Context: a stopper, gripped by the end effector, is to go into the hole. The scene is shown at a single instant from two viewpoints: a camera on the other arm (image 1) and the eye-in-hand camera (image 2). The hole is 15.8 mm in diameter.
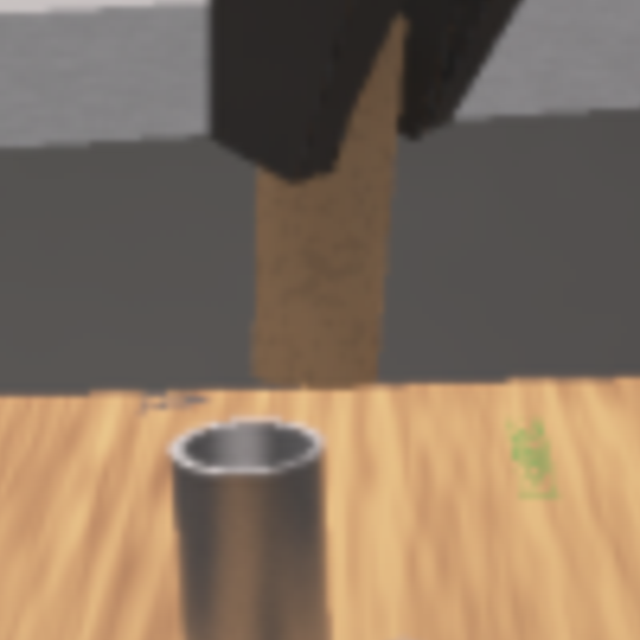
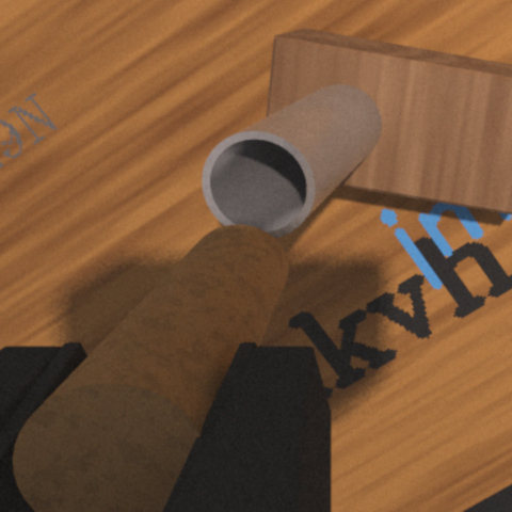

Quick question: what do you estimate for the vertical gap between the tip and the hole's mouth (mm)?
10.0 mm

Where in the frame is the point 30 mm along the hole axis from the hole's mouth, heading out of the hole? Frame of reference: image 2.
(154, 264)

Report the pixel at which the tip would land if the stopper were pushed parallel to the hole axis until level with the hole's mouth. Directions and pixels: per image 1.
(318, 458)

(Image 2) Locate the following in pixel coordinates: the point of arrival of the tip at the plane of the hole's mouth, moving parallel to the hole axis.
(266, 242)

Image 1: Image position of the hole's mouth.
(247, 445)

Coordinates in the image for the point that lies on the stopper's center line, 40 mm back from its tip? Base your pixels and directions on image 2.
(117, 452)

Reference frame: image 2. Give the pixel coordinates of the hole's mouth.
(258, 186)

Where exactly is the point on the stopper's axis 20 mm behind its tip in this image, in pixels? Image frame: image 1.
(323, 204)

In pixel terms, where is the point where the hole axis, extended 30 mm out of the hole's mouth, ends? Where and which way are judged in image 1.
(234, 200)

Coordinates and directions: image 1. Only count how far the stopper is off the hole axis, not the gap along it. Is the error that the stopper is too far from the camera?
No

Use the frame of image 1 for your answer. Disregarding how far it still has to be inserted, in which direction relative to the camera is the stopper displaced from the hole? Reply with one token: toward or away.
toward

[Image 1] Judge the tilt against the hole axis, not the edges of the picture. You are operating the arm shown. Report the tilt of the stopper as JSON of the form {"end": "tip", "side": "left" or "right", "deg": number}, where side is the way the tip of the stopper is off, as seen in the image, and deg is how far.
{"end": "tip", "side": "left", "deg": 5}

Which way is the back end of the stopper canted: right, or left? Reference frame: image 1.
It's canted right.

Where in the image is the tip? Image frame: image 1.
(314, 376)

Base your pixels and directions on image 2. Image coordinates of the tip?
(239, 268)

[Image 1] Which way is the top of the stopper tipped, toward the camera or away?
away

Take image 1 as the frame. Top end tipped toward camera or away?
away

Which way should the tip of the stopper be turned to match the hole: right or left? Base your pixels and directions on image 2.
Right

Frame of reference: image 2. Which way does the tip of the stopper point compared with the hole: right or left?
Left
